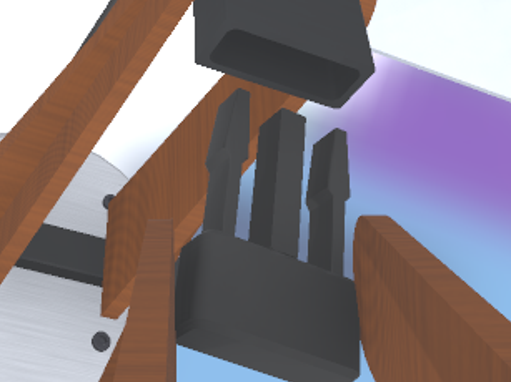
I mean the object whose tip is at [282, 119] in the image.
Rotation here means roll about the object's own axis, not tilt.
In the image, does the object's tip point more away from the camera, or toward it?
Away

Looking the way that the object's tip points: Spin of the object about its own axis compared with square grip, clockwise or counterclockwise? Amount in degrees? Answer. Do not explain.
Clockwise, 27.2°

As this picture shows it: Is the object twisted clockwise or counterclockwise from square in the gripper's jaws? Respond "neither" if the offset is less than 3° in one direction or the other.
Clockwise

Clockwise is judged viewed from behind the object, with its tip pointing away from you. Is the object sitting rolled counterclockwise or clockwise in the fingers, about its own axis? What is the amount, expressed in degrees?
Clockwise, 27.2°
